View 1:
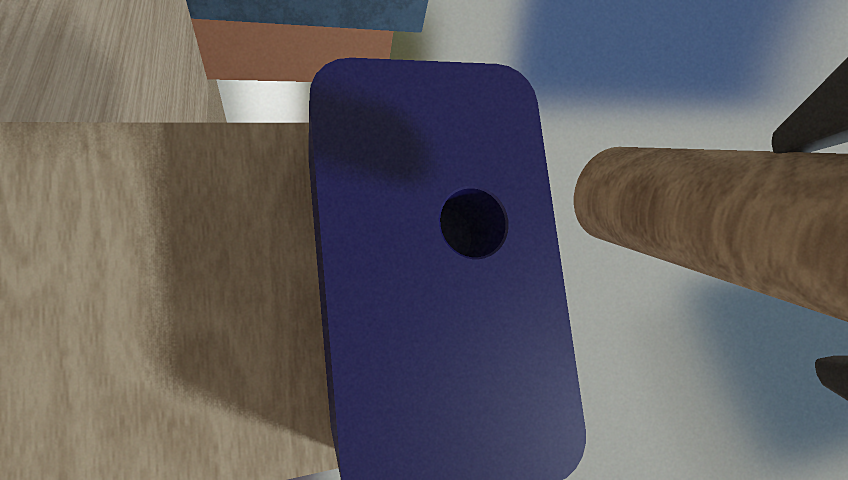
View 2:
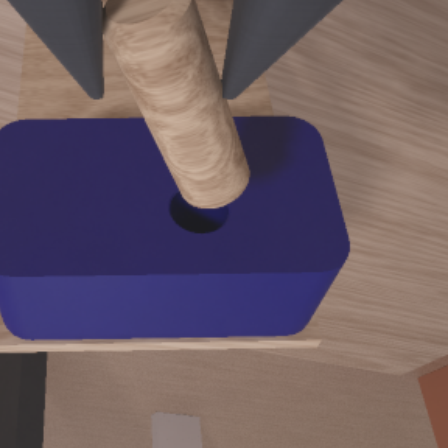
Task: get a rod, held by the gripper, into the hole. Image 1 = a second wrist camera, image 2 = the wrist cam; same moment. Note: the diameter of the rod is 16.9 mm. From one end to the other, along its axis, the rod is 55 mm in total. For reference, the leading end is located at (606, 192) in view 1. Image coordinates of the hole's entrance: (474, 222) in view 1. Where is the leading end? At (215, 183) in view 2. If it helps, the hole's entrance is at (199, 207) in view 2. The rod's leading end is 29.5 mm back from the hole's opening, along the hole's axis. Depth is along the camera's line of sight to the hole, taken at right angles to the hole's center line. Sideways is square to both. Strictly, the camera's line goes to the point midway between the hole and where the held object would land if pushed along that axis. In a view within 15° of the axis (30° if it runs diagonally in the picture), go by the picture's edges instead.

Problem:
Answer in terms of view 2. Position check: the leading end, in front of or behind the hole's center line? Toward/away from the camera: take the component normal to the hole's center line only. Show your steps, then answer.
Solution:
View 2: leading end at (215, 183), hole at (199, 207)
View 1: leading end at (606, 192), hole at (474, 222)
Let g be the gap along the axis, d the offset away from view 2's camera, and s the offset to the right in view 2
s ≈ 2.9 mm
In view 2 it looks 6.4 mm out along the axis: 0.6 g + 0.8 d - 0.01 s = 6.4
In view 1 it looks 24.3 mm out along the axis: 0.41 g - 0.75 d + 0.51 s = 24.3
Solving: g = 29.7 mm, d = -14.2 mm
Final answer: in front

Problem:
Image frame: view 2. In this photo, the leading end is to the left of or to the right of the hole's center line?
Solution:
right

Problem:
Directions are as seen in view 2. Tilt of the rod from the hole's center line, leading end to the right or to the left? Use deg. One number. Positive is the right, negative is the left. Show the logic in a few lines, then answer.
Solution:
Leading end at (215, 183)
50 mm back along its center line: (149, 19)
If it were straight, that would be at (254, 2)
The difference has a component of 99.8 px to the left
At about 5.76 px/mm, that's 99.8 / 5.76 = 17.3 mm
Its rear end leans asin(17.3 / 50) = 20° that way, so its leading end points to the right
Final answer: 20

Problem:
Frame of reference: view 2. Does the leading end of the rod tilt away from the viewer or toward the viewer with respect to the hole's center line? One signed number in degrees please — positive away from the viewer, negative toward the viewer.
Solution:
5
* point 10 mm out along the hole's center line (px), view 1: (491, 214)
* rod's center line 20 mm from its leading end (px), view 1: (702, 210)
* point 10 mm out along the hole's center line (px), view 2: (203, 186)
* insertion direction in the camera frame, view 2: [0.00, 0.55, 0.84]
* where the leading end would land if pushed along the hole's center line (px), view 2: (201, 249)
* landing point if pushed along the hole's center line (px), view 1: (527, 221)

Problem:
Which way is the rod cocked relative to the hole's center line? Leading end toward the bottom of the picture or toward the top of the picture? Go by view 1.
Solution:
up

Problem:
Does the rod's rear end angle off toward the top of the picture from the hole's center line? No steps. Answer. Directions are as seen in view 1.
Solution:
no
